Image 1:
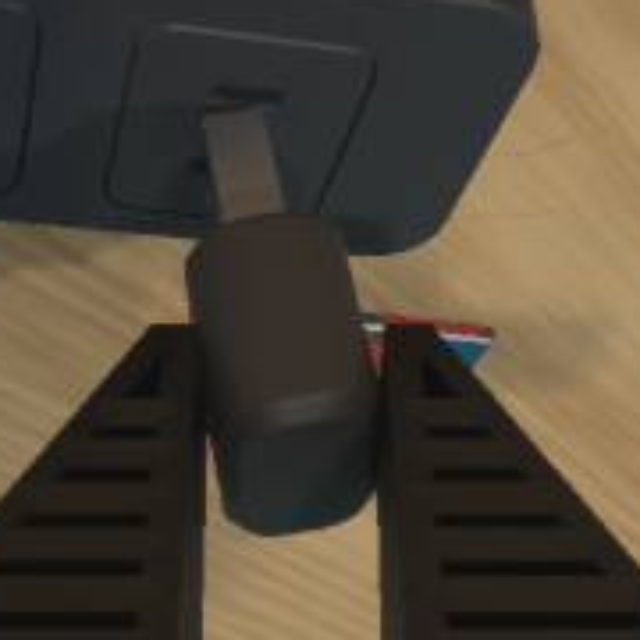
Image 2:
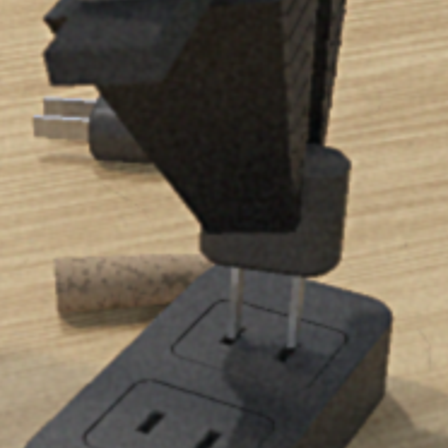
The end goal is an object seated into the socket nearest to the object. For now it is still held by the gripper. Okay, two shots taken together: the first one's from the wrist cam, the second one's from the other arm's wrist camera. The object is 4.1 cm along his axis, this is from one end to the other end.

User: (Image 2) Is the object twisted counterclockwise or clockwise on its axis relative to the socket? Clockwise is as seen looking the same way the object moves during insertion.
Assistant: Counterclockwise

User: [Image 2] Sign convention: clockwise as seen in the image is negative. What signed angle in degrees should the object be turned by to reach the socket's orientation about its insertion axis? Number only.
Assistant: -13

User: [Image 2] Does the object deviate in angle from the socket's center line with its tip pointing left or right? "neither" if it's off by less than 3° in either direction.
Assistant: neither

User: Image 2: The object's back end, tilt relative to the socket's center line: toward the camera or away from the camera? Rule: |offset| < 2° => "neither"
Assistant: Away
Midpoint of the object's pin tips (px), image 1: (233, 151)
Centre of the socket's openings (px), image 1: (233, 134)
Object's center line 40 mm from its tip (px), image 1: (303, 475)
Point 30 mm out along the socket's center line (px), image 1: (242, 373)
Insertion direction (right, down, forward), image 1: [-0.05, -0.89, 0.45]
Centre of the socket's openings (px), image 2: (259, 343)
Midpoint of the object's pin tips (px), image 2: (263, 338)
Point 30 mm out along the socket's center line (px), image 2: (264, 217)
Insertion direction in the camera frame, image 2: [0.02, 0.77, 0.64]
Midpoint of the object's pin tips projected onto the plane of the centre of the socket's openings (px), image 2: (263, 344)
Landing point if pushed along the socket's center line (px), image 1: (233, 139)
